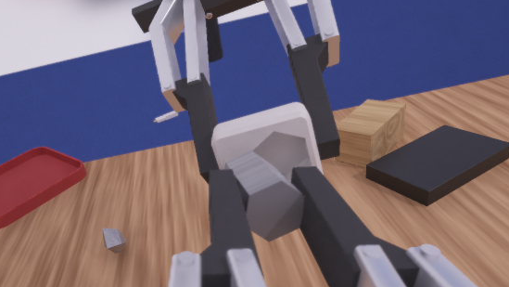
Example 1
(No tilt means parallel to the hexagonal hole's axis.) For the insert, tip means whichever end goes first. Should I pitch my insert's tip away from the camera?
No.

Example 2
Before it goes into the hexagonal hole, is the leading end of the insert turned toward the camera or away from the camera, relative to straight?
away

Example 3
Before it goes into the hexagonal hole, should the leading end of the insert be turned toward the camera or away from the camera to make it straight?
toward

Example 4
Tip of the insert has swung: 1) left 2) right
1

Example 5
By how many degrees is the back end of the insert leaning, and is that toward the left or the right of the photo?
16.6°, toward the right.

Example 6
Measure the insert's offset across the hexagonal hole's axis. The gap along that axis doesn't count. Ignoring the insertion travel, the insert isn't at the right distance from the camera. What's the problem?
It's too far from the camera.

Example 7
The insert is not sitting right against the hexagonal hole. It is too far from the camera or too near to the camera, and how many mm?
Too far from the camera, by 4.4 mm.

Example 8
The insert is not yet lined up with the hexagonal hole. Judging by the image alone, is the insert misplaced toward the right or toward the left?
Toward the left

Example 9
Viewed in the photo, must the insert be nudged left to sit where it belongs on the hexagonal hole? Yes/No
No

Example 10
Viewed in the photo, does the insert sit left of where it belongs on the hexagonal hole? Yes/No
Yes
